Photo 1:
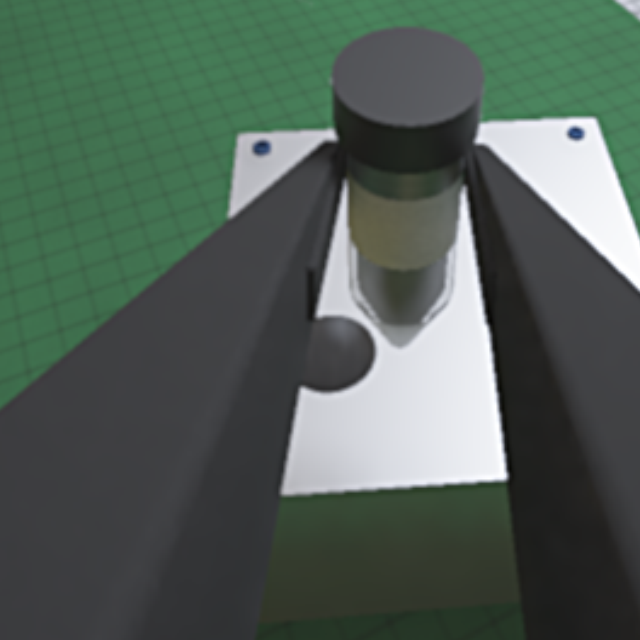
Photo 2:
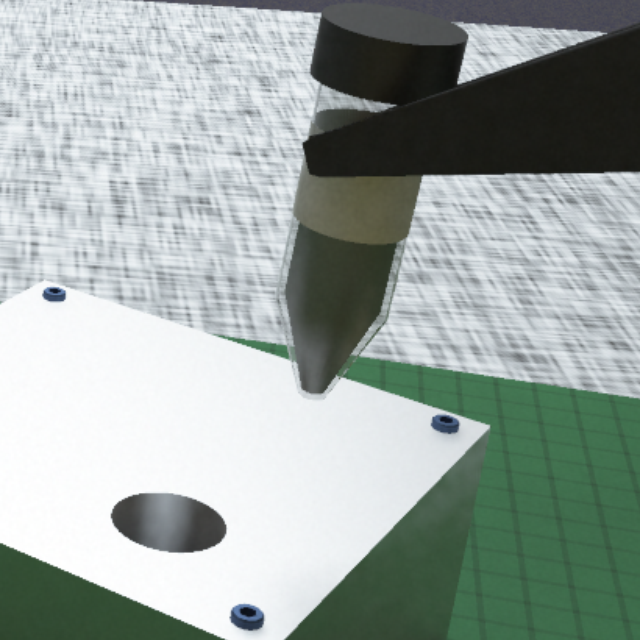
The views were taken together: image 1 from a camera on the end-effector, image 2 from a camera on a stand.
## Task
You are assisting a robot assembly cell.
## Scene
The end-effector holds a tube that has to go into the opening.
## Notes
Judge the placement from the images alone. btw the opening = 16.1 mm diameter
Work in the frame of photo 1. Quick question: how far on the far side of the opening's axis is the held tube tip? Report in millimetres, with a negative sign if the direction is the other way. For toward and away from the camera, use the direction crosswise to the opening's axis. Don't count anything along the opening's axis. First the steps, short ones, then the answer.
Photo 1: leading end at (399, 337), opening at (330, 352)
Photo 2: leading end at (311, 394), opening at (168, 521)
Let g be the gap along the axis, d the offset away from photo 1's camera, and s the offset to the right in photo 1
s ≈ 11.2 mm
In photo 1 it looks 1.0 mm out along the axis: 0.6 g + 0.8 d - 0.04 s = 1.0
In photo 2 it looks 19.9 mm out along the axis: 0.86 g + 0.21 d + 0.46 s = 19.9
Solving: g = 20.5 mm, d = -13.5 mm
Answer: -13.5

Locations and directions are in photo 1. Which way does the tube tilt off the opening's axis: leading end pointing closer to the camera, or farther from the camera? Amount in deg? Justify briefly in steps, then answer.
If it were straight, the tube would be seen about 37° from end-on
It's seen about 34° from end-on
Its tail end leans 37 - 34 = 3° closer to the camera, so its leading end points farther from the camera
Answer: 3° farther
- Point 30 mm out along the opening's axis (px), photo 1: (322, 231)
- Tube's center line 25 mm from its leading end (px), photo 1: (403, 227)
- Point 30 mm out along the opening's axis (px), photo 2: (193, 326)
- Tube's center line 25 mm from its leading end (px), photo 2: (349, 224)
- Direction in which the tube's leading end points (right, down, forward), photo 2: [-0.10, 0.91, 0.40]
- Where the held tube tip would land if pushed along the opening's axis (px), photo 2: (290, 523)
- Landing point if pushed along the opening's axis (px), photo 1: (400, 417)

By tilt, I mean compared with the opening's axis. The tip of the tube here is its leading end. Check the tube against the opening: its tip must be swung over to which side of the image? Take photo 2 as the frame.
Right
